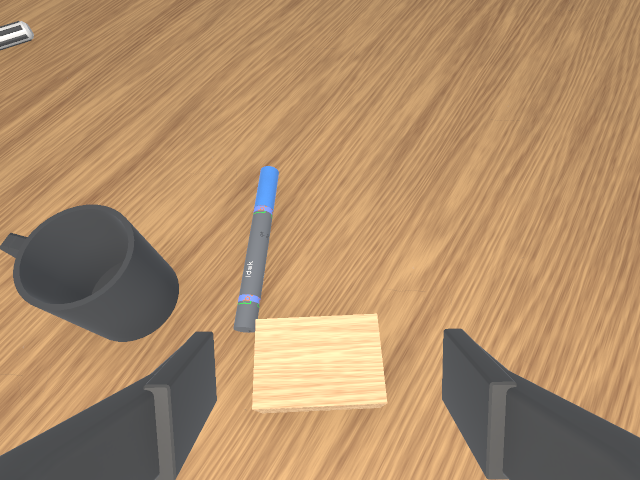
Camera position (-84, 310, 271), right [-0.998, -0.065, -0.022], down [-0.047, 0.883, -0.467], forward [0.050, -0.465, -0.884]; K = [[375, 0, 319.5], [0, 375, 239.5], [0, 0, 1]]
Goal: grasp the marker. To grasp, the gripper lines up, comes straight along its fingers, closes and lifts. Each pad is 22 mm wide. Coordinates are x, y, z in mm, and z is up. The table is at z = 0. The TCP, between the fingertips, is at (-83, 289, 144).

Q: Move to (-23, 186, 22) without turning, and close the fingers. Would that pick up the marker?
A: No

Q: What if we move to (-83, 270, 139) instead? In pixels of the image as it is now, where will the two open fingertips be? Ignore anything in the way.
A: (229, 312) and (434, 310)

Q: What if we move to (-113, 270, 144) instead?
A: (312, 315) and (527, 313)

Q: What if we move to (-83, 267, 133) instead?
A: (235, 310) and (430, 308)
